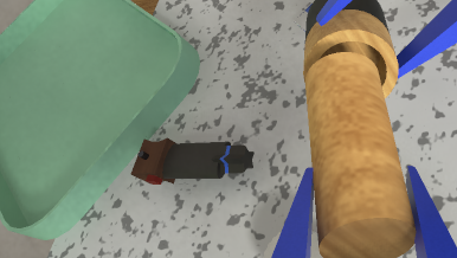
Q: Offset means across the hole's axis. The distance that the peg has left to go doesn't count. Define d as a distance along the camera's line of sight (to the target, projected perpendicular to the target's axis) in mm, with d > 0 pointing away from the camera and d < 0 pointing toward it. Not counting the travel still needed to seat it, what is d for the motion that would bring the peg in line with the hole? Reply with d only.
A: 4.4

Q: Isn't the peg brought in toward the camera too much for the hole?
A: Yes

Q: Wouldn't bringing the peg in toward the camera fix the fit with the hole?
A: No

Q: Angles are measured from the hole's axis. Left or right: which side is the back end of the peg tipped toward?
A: Right

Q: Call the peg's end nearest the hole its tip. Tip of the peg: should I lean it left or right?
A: Right.

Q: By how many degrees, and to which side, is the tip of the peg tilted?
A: 3° to the left

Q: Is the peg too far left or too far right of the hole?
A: left

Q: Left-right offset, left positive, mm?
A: 3.8 mm

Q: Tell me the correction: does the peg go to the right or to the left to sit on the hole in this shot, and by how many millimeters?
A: To the right, 3.8 millimeters

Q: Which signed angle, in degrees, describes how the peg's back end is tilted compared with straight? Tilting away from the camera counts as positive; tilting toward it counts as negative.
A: +14°
